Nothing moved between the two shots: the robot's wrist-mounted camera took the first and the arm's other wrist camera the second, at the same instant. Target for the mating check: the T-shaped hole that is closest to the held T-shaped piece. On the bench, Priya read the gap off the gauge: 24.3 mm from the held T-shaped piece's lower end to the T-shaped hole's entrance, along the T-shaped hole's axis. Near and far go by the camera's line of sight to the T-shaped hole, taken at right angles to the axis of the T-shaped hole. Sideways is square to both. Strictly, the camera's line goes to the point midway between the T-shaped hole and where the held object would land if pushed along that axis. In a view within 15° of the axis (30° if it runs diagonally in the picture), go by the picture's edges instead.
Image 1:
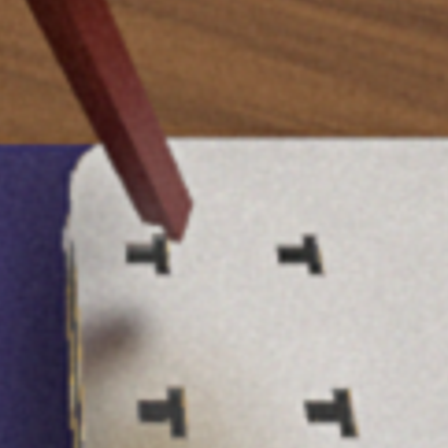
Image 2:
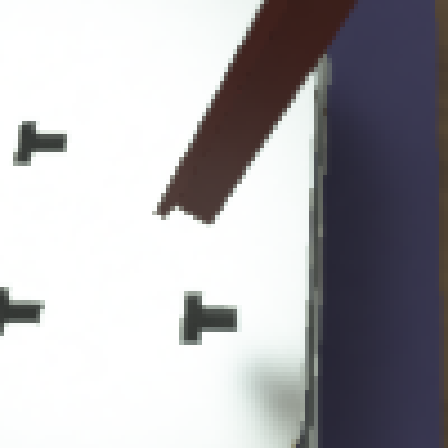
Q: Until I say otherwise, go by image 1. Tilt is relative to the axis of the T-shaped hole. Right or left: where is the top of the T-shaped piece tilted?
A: left
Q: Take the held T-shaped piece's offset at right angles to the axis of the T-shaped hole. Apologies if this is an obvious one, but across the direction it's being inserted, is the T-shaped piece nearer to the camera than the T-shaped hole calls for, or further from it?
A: nearer
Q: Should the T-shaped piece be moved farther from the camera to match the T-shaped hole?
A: Yes
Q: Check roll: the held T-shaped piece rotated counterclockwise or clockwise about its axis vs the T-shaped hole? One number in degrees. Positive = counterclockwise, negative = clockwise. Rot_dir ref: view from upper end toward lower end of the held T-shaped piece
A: -22.2
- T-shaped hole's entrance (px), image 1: [147, 253]
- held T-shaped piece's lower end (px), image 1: [166, 219]
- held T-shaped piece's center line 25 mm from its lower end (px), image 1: [125, 134]
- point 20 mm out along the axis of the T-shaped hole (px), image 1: [162, 205]
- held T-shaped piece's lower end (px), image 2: [190, 205]
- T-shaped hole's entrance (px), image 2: [209, 317]
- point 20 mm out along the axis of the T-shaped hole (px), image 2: [189, 253]
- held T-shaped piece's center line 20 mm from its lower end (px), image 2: [229, 137]
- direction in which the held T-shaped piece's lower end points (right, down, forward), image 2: [-0.35, 0.47, 0.81]
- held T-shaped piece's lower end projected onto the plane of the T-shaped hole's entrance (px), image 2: [215, 287]
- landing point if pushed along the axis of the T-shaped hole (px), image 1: [147, 277]
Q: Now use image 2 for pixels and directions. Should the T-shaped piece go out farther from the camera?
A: No
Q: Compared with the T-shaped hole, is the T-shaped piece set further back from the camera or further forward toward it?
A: Further back
